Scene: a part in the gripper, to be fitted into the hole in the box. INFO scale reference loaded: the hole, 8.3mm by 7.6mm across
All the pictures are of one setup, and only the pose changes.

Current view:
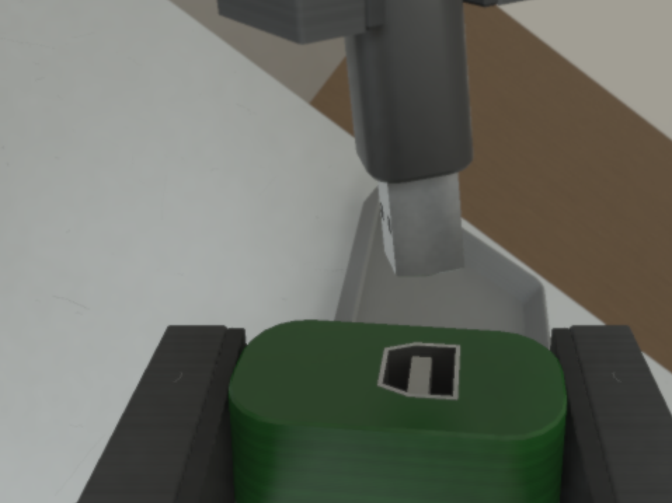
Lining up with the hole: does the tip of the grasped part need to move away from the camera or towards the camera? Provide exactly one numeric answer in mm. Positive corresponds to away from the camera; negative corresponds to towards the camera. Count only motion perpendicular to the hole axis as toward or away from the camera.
-4

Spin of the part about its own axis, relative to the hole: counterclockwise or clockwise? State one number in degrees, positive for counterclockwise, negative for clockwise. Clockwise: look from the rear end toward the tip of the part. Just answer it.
19

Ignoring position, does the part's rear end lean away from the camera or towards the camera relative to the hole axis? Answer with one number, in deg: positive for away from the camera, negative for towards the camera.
1

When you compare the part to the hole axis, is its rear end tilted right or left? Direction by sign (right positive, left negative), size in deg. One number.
-5

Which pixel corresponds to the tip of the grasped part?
[422, 258]

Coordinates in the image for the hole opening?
[419, 369]

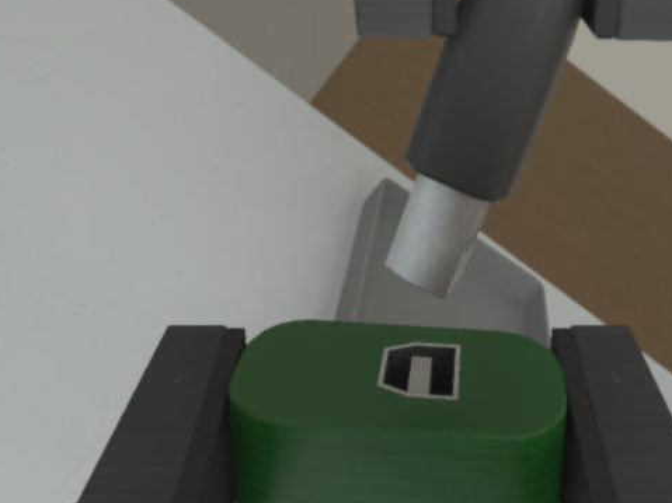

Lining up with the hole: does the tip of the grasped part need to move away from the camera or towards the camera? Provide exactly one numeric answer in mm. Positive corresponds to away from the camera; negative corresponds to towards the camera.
-1

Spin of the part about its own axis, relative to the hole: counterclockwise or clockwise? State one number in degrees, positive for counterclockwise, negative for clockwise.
-14

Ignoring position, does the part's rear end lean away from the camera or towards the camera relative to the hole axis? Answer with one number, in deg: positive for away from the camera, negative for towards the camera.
4

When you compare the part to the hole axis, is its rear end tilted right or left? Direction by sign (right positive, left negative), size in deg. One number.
18

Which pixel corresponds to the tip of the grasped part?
[422, 271]

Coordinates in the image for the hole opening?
[419, 369]

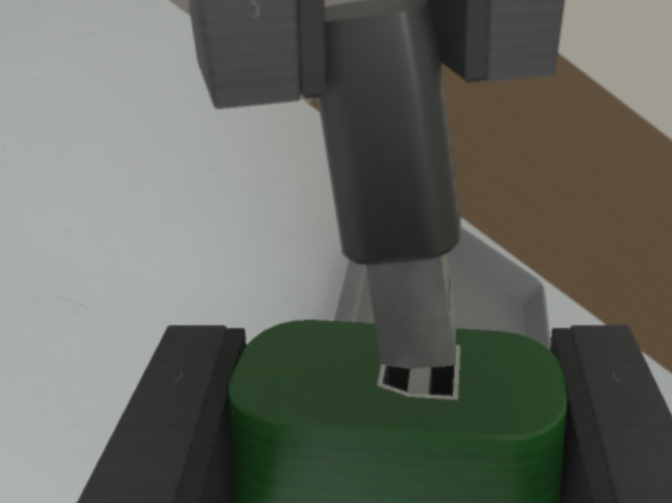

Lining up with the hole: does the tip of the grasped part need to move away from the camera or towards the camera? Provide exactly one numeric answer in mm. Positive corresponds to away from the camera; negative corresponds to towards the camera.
6

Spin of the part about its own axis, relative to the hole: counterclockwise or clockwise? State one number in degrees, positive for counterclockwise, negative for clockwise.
2

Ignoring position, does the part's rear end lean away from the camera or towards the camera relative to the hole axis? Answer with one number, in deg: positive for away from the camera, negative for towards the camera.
5

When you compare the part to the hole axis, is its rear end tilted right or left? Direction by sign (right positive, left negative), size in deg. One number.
-8

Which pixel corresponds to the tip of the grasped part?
[419, 347]

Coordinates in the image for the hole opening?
[419, 369]

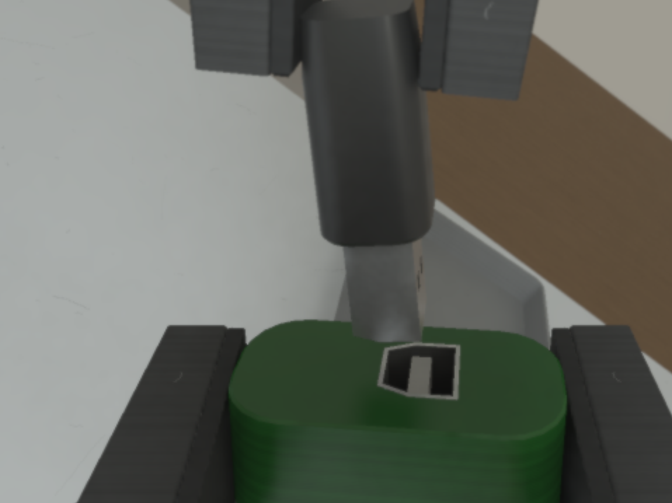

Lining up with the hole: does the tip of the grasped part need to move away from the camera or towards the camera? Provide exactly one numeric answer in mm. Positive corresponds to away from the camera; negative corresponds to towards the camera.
0

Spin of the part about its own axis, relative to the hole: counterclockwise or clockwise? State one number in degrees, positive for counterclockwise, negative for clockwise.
0

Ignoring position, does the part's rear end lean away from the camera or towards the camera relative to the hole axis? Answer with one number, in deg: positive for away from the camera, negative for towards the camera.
2

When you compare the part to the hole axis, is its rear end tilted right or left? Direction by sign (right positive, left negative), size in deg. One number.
-5

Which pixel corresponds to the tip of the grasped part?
[390, 322]

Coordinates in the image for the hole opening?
[419, 369]

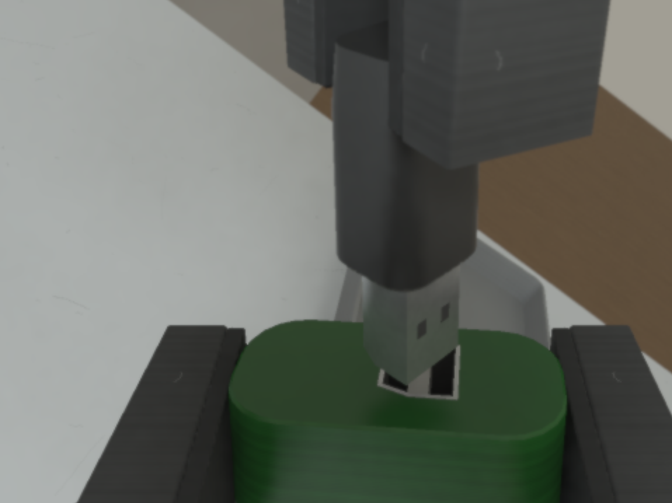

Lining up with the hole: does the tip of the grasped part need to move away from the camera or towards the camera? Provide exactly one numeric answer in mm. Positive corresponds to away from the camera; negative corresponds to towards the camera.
2

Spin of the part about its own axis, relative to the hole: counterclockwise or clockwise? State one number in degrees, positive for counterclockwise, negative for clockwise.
-37

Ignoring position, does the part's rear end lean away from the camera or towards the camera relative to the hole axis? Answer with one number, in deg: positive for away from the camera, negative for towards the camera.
-4

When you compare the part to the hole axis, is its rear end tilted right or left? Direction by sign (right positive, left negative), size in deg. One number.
0

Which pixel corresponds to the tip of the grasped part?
[406, 351]

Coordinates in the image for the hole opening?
[419, 369]

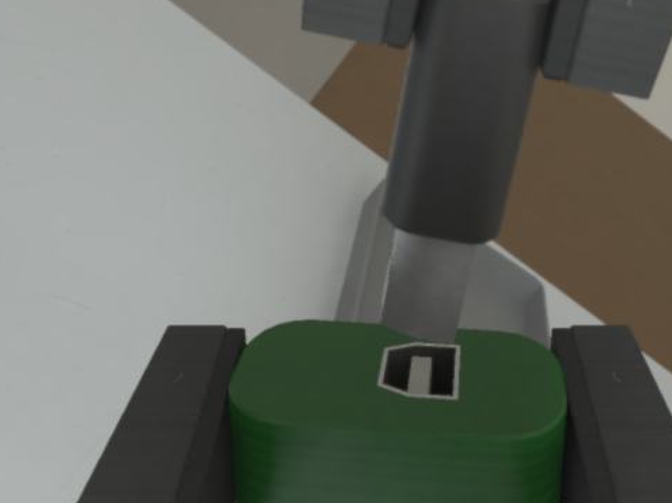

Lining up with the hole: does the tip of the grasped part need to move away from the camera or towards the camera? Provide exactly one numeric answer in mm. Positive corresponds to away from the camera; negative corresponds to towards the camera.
5

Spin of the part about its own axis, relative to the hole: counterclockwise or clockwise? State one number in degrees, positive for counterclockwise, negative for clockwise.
3

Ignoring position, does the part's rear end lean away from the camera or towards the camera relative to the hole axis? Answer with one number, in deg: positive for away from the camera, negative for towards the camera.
-1

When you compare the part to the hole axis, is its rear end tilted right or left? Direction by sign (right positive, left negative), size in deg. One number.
10

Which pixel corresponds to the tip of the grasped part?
[416, 314]

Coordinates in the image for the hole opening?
[419, 369]

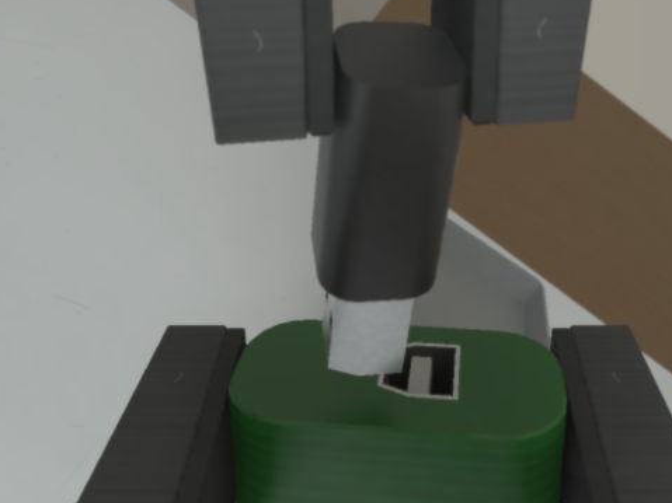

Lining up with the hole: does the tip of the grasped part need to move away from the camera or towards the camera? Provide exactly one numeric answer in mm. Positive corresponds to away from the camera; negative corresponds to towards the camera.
3

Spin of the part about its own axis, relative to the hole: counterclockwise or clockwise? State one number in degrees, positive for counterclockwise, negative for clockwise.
17

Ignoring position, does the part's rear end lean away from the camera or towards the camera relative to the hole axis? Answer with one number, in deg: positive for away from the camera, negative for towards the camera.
-12

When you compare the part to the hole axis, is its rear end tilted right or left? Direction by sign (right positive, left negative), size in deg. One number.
6

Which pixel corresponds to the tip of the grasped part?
[359, 345]

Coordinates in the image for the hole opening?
[419, 369]

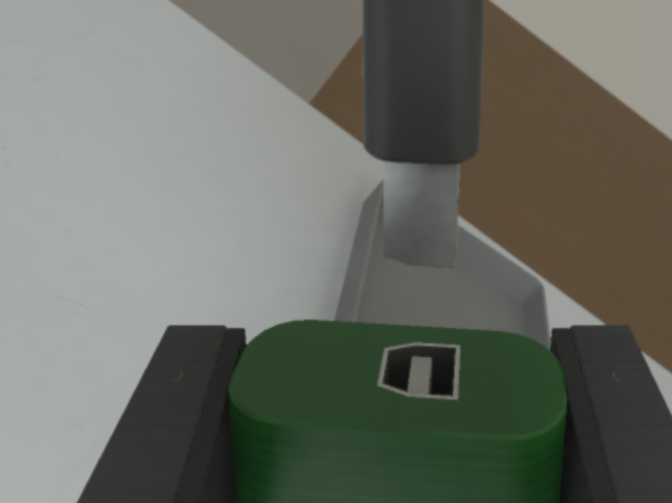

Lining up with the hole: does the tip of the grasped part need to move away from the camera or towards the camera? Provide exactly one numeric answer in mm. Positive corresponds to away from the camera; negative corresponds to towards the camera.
0

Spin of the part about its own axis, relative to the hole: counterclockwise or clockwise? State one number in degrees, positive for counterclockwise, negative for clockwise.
0

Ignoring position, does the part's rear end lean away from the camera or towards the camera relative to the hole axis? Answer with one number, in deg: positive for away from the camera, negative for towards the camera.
0

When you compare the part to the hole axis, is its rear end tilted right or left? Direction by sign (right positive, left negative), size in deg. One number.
0

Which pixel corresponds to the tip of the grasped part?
[421, 247]

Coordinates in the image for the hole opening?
[419, 369]
